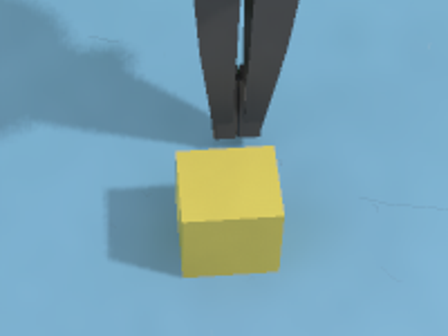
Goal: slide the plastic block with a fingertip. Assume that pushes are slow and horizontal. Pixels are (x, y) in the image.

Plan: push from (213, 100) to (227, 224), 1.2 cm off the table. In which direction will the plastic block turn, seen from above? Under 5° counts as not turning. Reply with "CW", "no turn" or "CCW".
no turn
